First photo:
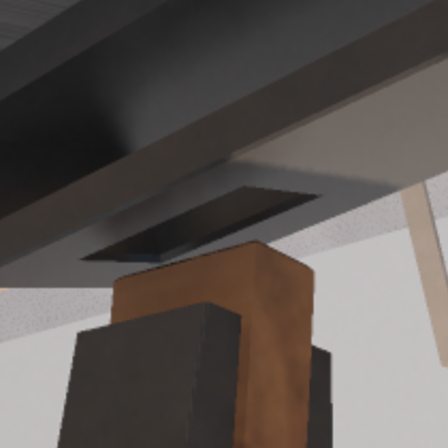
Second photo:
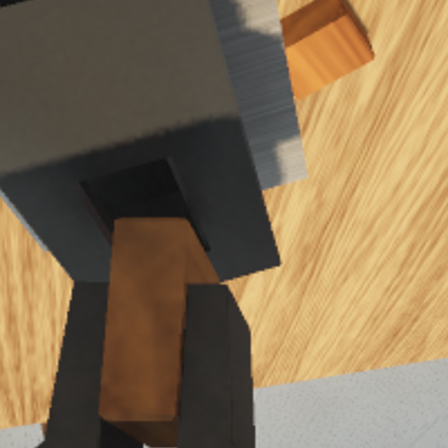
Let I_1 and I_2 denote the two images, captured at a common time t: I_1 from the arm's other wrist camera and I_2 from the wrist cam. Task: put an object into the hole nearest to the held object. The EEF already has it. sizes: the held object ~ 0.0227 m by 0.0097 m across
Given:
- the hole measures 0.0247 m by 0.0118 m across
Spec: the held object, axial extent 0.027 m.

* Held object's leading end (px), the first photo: (213, 270)

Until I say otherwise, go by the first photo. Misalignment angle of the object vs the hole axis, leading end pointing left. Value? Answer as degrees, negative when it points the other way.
-16.3
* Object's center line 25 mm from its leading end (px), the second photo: (160, 419)

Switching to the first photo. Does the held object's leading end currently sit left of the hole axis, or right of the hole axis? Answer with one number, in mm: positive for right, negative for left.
0
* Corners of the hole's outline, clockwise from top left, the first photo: (86, 258), (243, 189), (313, 197), (161, 261)
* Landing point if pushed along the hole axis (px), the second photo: (165, 221)

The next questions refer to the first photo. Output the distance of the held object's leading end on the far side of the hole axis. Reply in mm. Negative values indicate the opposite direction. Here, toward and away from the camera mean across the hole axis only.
2

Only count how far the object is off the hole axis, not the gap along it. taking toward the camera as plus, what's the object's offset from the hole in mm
-2 mm
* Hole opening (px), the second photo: (148, 220)
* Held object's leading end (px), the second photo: (172, 247)

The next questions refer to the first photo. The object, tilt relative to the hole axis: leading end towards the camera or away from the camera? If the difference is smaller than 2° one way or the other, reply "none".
Away

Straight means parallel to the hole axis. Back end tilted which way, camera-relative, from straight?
Toward the camera.
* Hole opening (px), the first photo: (198, 228)
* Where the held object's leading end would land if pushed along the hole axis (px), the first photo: (204, 232)
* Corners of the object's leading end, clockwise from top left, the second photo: (122, 217), (184, 217), (214, 273), (161, 273)

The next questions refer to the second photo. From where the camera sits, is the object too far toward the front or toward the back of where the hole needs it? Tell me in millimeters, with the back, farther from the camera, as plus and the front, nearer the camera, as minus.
+1 mm
